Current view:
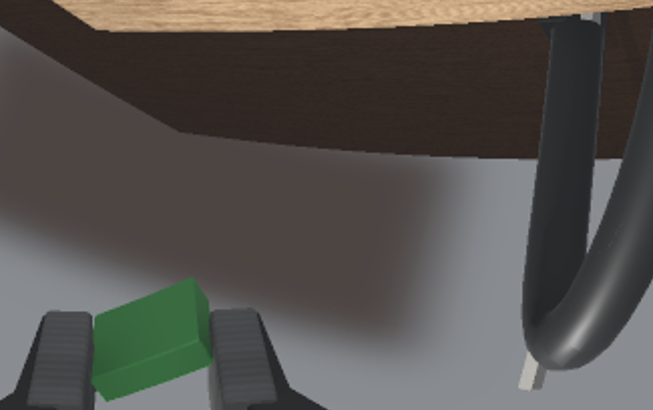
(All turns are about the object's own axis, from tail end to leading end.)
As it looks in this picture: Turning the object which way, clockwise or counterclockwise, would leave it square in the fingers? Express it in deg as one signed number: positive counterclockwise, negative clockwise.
-26.9

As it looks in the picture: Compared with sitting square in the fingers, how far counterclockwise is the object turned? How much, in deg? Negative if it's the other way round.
26.9

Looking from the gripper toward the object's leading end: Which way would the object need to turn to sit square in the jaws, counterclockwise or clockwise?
Clockwise
